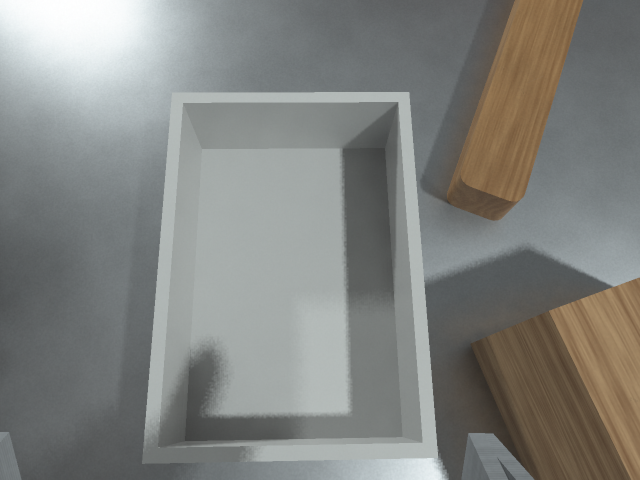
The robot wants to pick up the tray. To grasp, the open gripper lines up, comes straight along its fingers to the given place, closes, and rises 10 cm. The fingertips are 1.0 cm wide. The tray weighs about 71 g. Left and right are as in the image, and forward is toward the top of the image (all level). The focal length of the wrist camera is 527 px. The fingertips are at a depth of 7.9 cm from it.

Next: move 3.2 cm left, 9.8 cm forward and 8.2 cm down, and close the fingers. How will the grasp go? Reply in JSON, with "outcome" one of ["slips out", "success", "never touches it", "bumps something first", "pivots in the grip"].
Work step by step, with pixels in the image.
Open fingertips: (97, 138) and (286, 140)
Their height above the table: 2.5 cm
Way in: clear.
The fingers overlap it by 1.8 cm from their tips.
Width at the pads: 0.3 cm
Once gripped, the pads press on it head-on.
Weight: about 71 g
Center of mass: (293, 274)
The pads can hold that.
Answer: {"outcome": "success"}

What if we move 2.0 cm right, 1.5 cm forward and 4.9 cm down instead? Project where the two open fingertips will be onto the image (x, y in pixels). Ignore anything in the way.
(212, 374) and (483, 375)

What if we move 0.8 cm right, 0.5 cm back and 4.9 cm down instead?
(159, 461) and (443, 462)

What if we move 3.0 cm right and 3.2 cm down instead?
(244, 444) and (565, 444)
